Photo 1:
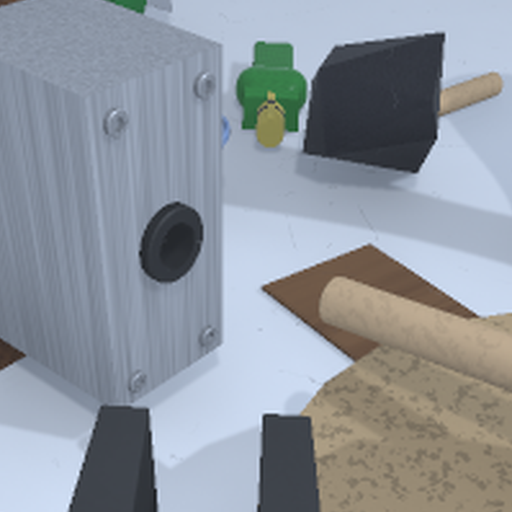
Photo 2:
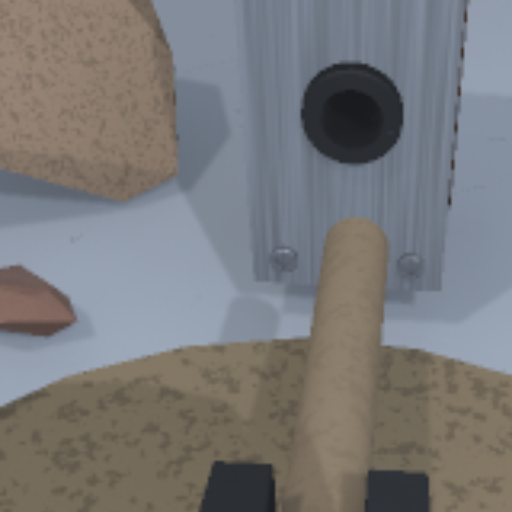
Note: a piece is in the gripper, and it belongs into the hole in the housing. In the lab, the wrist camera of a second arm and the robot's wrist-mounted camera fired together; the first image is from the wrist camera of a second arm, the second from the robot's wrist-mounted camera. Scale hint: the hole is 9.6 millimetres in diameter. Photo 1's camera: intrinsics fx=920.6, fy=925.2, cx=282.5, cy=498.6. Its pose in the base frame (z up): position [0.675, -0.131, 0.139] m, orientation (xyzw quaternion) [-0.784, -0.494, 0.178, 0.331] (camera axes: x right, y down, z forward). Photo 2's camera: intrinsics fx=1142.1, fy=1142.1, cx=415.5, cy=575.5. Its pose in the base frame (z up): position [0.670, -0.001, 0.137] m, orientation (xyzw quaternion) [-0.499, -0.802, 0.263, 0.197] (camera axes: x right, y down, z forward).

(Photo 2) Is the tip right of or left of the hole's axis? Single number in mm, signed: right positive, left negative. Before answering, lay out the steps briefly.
Tip at (357, 245), hole at (351, 120)
Gap along the axis ≈ 35.4 mm
Pushed straight in, it lands at (369, 102)
Its miss has a component of 16.1 px right
Scale that way ≈ 6.66 px/mm
Offset = 16.1 / 6.66 = 2.4 mm
Answer: 2.4
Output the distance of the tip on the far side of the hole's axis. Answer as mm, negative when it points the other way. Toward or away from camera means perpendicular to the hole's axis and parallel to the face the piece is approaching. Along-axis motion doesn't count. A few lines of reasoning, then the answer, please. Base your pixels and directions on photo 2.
Photo 2: tip at (357, 245), hole at (351, 120)
Photo 1: tip at (332, 299), hole at (177, 246)
Let g be the gap along the axis, d the offset away from photo 2's camera, and s the offset to the right in photo 2
s ≈ 2.4 mm
In photo 2 it looks 15.0 mm out along the axis: 0.5 g + 0.86 d - 0.01 s = 15.0
In photo 1 it looks 28.1 mm out along the axis: 0.79 g + 0.36 d + 0.49 s = 28.1
Solving: g = 35.5 mm, d = -3.2 mm
Answer: -3.2
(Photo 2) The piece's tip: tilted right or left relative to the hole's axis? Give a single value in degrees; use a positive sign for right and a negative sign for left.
1
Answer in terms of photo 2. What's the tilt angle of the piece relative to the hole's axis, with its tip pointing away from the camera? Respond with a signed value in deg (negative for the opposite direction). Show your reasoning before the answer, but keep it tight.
If it were straight, the piece would be seen about 36° from end-on
It's seen about 28° from end-on
Its back end leans 36 - 28 = 8° towards the camera, so its tip points away from the camera
Answer: 8
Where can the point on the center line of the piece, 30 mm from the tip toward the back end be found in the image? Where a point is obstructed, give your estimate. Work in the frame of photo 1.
(480, 352)
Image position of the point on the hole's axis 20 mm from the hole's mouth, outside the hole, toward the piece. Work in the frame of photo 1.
(255, 286)
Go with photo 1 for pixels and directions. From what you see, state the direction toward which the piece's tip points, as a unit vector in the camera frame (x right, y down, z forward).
[-0.77, -0.39, 0.51]
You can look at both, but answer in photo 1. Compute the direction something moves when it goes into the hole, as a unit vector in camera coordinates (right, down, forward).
[-0.77, -0.48, 0.41]
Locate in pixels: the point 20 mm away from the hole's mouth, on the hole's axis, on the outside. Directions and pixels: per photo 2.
(343, 196)
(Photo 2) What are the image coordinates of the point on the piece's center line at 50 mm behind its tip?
(327, 492)
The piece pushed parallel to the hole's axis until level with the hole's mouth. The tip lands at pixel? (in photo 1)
(186, 227)
